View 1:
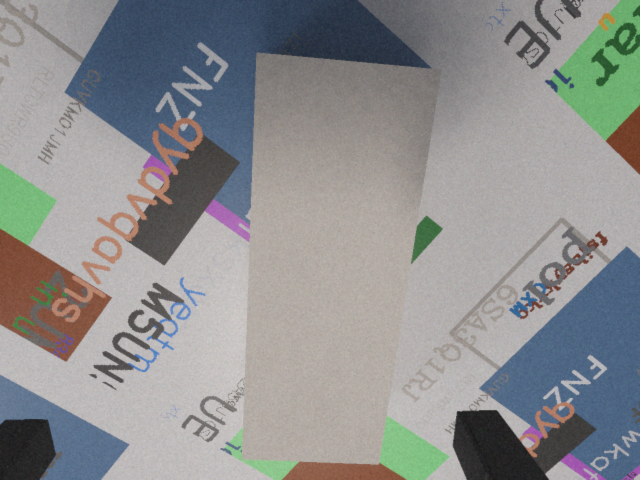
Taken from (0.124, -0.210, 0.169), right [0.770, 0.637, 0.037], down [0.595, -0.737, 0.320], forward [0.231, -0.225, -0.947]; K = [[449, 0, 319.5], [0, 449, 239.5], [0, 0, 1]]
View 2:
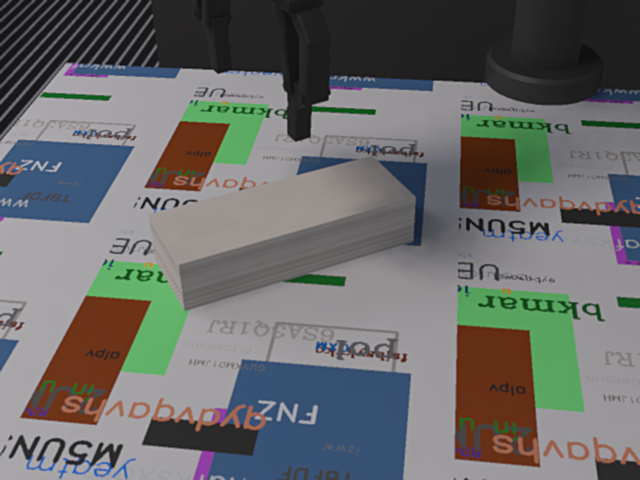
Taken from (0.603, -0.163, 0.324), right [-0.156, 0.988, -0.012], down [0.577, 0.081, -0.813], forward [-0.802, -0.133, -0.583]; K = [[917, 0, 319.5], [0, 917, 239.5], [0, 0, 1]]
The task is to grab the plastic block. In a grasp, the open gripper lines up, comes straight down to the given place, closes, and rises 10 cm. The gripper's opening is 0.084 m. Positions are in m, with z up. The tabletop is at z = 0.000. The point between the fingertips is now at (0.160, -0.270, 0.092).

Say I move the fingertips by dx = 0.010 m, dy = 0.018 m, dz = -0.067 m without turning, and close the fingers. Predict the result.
It's held firmly, and lifts cleanly.

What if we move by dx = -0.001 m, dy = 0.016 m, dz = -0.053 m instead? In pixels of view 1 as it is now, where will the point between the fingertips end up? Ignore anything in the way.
(300, 274)

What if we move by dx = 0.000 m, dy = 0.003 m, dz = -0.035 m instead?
(274, 336)

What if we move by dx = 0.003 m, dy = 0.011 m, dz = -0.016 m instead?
(300, 358)

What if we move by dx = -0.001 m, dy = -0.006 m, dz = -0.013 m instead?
(244, 406)

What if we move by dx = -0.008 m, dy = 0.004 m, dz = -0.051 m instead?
(258, 293)

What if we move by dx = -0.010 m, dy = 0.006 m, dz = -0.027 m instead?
(248, 323)

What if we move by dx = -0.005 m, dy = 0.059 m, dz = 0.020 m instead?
(472, 240)
